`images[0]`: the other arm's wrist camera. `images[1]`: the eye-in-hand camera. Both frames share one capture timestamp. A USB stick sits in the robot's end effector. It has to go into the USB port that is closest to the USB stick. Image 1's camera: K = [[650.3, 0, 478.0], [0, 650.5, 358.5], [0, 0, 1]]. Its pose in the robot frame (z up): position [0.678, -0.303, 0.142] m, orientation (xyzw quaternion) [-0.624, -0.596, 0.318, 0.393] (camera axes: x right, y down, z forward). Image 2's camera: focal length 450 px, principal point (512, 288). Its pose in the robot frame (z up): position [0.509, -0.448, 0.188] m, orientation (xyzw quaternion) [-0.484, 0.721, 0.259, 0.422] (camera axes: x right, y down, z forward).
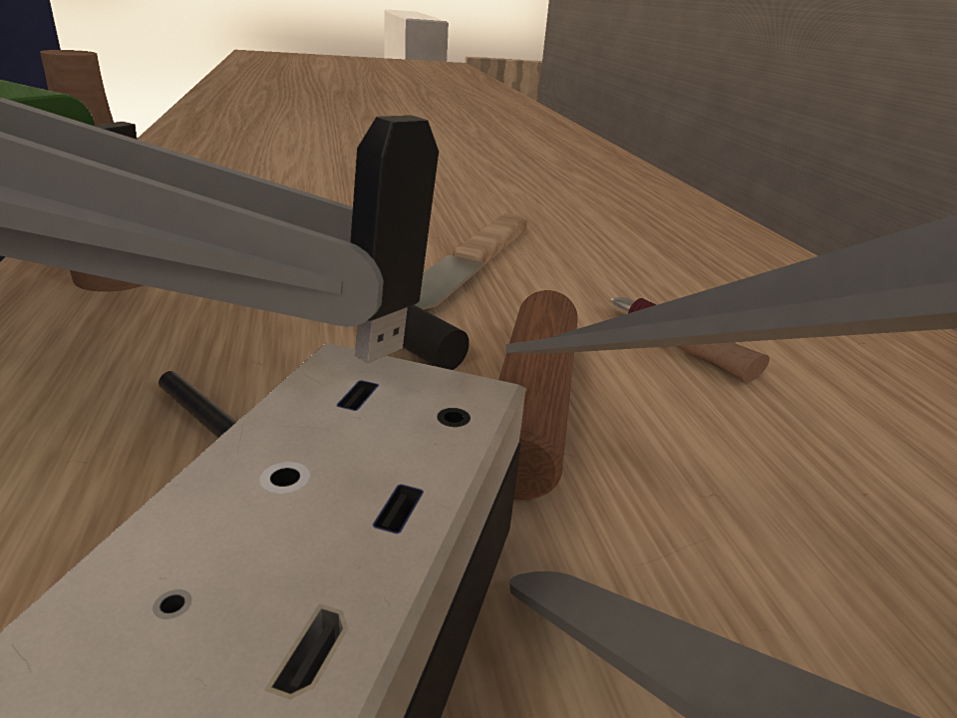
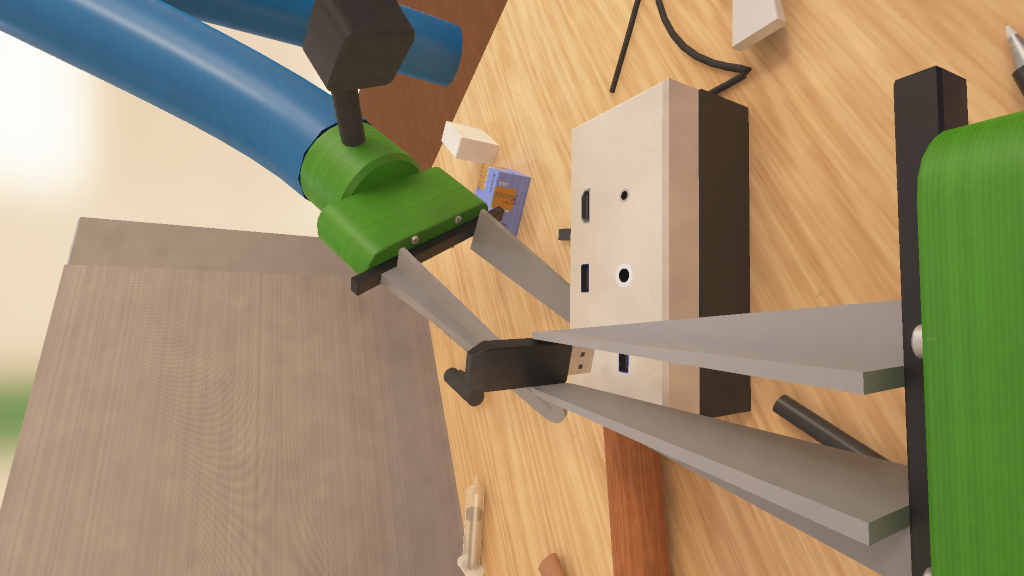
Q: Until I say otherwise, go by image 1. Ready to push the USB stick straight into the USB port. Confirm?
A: Not yet. Swing the USB stick's rear end 5° to the left, pivoting on its tip. Twist it 19° anticlockwise, as seen from its rear end. Move the USB stick 5.1 mm to the left and 2.2 mm away from the viewer. Then push it straight in.
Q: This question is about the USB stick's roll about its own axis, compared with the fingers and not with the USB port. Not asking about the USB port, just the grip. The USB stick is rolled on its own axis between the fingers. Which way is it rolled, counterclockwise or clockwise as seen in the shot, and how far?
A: Clockwise, 19°
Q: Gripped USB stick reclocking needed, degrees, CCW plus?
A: +19°
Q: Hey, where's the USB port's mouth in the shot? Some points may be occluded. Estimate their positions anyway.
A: (358, 395)
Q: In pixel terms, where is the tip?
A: (378, 352)
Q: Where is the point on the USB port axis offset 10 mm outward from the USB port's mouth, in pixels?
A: (357, 359)
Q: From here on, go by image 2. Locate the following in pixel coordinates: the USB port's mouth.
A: (623, 356)
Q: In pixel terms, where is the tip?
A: (590, 357)
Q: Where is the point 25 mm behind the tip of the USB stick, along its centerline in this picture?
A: (536, 361)
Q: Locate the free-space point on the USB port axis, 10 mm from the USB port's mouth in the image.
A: (605, 357)
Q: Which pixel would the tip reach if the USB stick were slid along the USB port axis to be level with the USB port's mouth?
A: (614, 355)
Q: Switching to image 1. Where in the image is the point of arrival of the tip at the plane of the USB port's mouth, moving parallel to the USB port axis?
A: (379, 399)
